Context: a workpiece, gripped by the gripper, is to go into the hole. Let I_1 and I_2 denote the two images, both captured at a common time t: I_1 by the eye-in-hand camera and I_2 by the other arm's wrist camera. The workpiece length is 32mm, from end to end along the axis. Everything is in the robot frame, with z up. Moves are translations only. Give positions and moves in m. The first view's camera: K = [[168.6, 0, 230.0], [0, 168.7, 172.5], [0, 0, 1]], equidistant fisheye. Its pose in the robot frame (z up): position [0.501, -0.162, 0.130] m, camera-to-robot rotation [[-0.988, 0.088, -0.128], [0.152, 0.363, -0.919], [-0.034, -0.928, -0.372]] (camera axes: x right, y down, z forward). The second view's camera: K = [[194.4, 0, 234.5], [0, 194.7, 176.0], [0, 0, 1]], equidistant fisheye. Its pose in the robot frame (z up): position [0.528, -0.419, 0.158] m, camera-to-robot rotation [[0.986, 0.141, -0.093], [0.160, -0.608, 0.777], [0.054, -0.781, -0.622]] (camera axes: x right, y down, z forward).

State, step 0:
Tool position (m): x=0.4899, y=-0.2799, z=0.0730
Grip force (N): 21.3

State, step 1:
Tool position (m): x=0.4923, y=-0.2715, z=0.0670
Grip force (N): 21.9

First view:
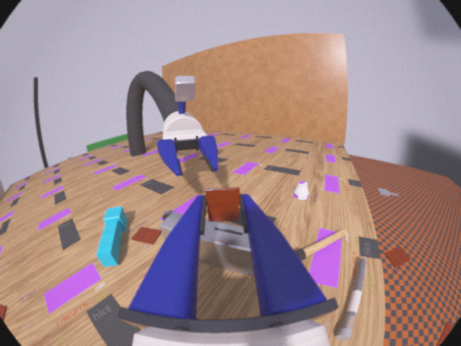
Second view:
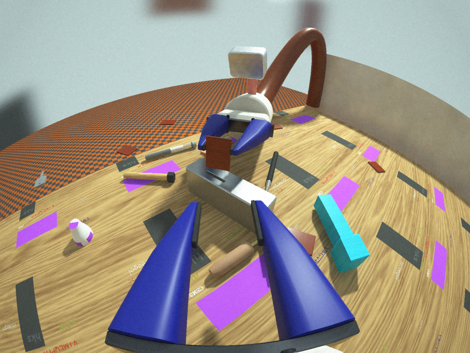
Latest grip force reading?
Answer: 21.9 N
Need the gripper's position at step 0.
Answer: x=0.4899, y=-0.2799, z=0.0730
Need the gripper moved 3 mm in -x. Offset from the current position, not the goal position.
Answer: x=-0.0030, y=0.0000, z=0.0000
